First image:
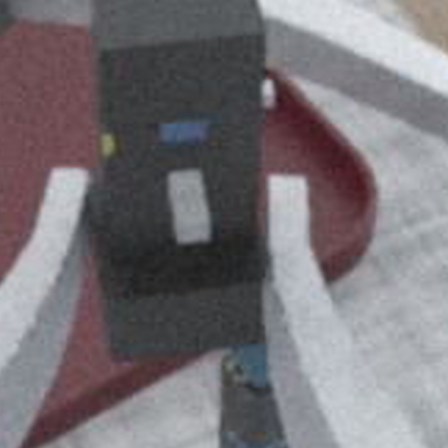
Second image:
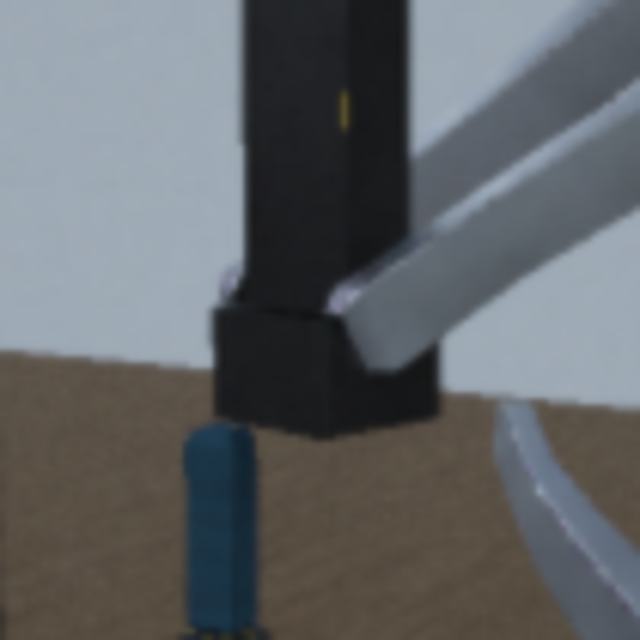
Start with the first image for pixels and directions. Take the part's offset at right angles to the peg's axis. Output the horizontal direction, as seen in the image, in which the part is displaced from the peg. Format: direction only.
left
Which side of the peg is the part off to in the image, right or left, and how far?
Left, 9 mm
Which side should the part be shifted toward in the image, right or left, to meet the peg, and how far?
Right, 9 mm
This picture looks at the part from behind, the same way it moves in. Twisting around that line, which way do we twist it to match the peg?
Counterclockwise.
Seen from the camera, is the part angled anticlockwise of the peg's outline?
No
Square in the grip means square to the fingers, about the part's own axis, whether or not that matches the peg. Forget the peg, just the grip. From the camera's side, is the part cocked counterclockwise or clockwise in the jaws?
counterclockwise
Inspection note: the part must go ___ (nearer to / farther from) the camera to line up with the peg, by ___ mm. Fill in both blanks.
Farther from, 7 mm
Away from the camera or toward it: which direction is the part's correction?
Away from the camera.
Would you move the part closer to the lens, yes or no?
No
